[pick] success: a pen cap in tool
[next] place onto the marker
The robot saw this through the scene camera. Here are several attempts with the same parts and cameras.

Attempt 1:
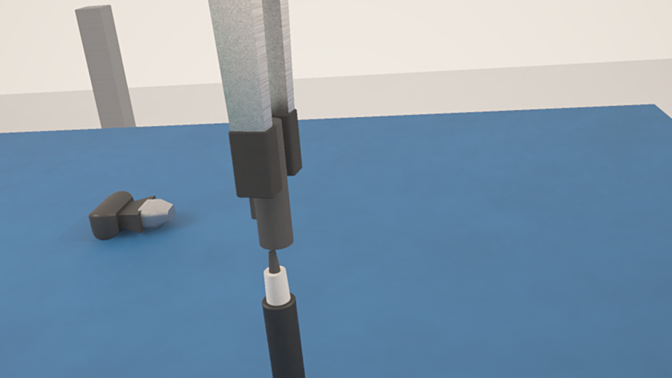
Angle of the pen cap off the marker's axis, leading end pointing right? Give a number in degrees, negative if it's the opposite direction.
-1

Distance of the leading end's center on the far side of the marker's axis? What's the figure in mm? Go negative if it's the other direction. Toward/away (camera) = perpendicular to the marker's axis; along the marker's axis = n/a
-1.0

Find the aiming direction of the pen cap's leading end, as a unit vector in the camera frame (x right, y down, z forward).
[0.07, 0.94, 0.35]

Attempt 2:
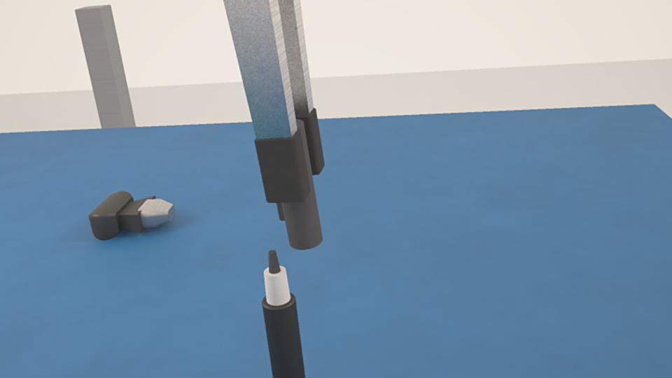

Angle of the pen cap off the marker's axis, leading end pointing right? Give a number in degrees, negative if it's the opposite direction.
3

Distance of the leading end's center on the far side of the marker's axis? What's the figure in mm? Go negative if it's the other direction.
0.1

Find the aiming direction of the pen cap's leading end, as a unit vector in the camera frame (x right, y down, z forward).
[0.14, 0.91, 0.40]

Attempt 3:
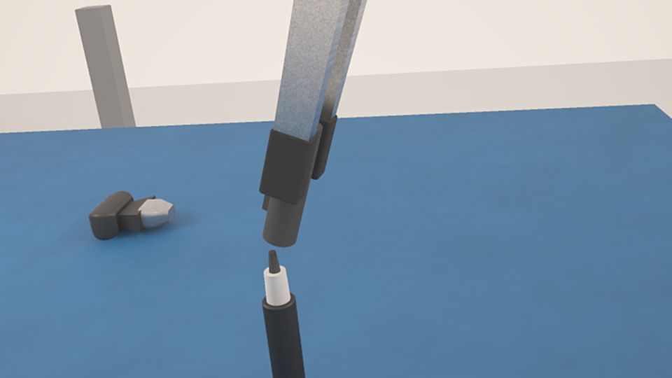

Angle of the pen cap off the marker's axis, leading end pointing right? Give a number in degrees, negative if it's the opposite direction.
-17

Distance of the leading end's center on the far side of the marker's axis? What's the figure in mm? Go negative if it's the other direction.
-1.8

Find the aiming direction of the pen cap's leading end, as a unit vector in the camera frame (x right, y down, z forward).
[-0.22, 0.87, 0.44]

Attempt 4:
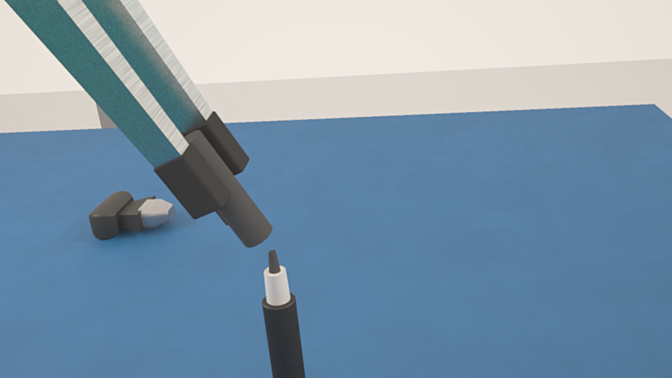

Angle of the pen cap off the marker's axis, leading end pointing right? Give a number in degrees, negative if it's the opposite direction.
27

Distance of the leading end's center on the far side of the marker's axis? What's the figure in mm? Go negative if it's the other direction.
6.8

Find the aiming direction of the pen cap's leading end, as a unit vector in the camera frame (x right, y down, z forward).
[0.51, 0.75, 0.42]
